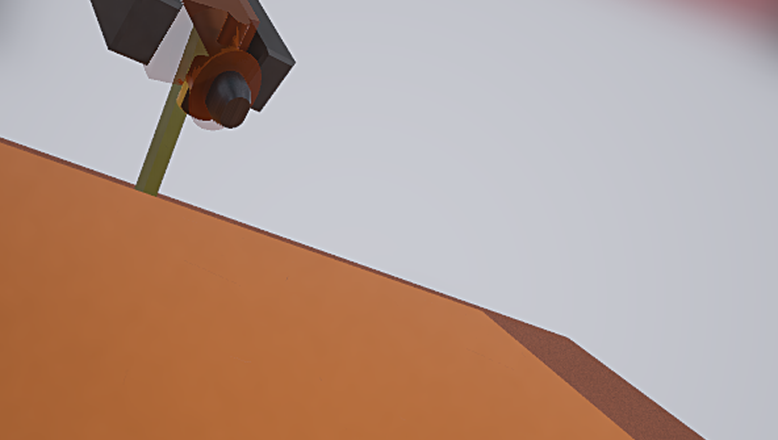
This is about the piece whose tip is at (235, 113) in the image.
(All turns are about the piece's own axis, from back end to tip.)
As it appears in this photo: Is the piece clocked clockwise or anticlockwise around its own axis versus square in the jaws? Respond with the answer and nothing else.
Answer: Anticlockwise
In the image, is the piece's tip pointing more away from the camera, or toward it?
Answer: Toward
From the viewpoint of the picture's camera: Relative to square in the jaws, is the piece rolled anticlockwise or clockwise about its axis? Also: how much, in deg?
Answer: Anticlockwise, 10 degrees
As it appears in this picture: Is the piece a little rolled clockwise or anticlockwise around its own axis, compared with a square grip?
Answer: Anticlockwise
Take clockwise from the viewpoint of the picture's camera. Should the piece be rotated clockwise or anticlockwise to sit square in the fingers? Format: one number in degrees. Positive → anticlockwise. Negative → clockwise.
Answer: -10
